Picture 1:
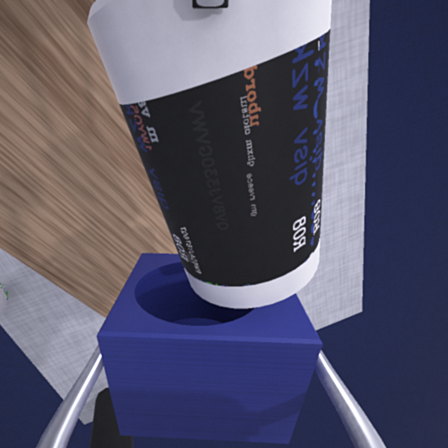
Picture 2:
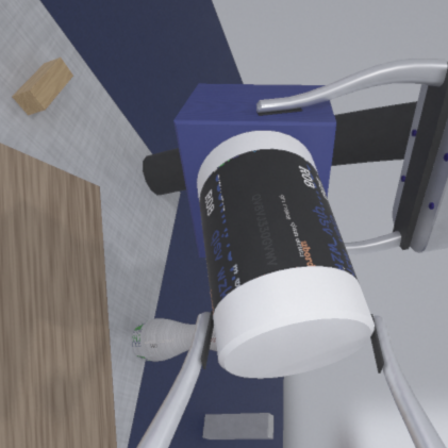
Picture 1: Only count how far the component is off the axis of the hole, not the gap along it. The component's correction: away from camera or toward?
Toward the camera.
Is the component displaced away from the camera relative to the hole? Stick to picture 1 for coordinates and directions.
Yes
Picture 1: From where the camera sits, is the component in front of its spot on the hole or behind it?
behind
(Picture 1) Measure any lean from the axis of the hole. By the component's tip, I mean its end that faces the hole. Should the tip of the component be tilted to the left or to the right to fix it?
The tip should be tilted to the left.
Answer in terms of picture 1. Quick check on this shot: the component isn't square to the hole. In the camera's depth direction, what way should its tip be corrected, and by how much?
Toward the camera, 14.3°
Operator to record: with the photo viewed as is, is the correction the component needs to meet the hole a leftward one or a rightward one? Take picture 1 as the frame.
Leftward
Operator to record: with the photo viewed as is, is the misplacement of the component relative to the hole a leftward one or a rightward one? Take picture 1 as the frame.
Rightward
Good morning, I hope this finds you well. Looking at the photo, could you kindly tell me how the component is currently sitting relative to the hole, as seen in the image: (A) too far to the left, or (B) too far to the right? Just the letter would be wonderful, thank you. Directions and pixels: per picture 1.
B
